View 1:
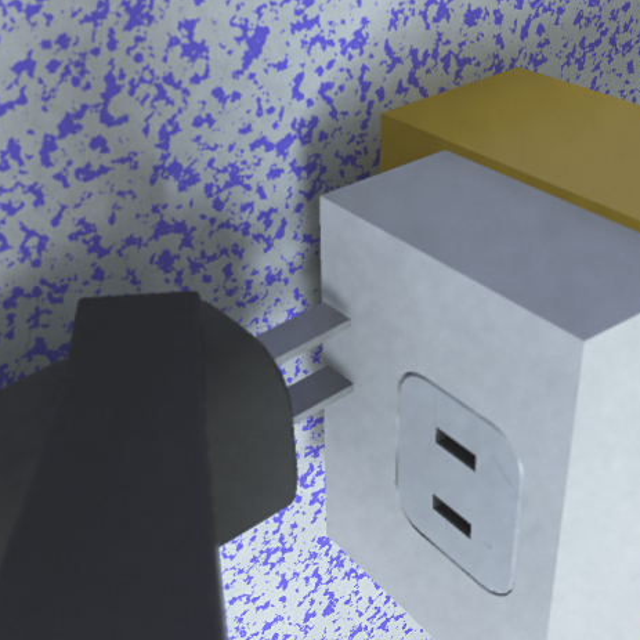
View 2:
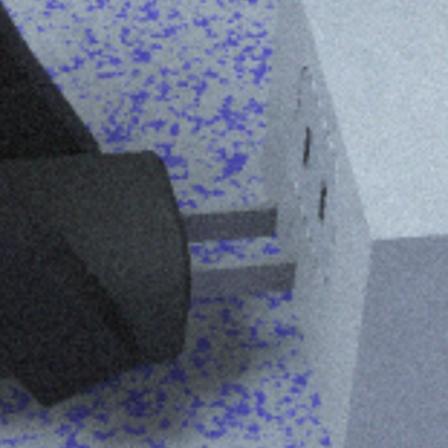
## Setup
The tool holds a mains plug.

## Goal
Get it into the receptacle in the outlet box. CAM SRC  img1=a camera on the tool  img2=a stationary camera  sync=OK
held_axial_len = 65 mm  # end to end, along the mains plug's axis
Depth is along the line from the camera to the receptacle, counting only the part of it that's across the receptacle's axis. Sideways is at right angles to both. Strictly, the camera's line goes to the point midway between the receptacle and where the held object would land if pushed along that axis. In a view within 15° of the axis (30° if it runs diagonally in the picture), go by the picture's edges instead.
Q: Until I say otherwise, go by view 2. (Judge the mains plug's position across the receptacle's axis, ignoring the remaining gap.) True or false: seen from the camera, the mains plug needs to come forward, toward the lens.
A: True

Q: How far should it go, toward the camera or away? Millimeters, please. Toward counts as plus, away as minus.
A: +24.4 mm

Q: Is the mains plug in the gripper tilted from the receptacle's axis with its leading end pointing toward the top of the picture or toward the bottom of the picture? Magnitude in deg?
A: 1° up

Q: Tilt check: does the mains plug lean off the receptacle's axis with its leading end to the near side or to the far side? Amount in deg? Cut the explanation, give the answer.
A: 4° to the far side

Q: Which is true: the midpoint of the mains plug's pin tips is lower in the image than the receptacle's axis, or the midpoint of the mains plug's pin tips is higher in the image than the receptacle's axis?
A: lower

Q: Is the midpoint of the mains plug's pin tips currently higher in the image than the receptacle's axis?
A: no
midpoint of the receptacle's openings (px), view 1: [453, 483]
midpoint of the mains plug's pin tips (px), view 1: [340, 345]
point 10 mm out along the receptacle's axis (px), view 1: [400, 512]
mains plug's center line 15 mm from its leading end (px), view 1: [264, 386]
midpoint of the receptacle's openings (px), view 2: [314, 174]
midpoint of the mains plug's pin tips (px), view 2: [284, 245]
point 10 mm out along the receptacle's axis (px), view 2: [249, 178]
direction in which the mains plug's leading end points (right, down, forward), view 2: [0.94, -0.06, 0.32]
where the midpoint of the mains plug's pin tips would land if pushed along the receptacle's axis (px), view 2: [288, 245]
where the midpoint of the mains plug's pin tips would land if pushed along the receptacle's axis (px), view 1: [343, 344]

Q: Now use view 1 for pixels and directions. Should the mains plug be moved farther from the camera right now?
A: No

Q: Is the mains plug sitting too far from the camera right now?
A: Yes
